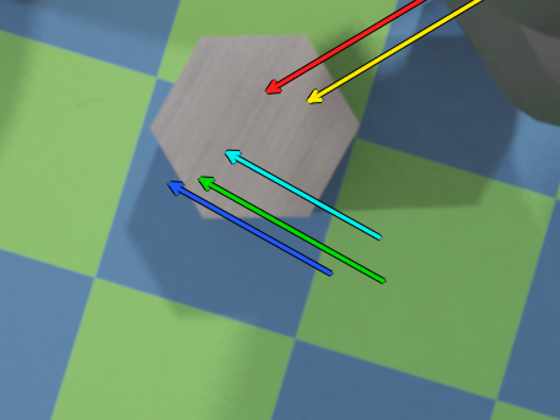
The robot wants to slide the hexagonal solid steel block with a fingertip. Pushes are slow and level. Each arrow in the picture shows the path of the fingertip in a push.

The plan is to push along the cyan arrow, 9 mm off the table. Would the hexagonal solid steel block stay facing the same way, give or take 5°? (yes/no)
no
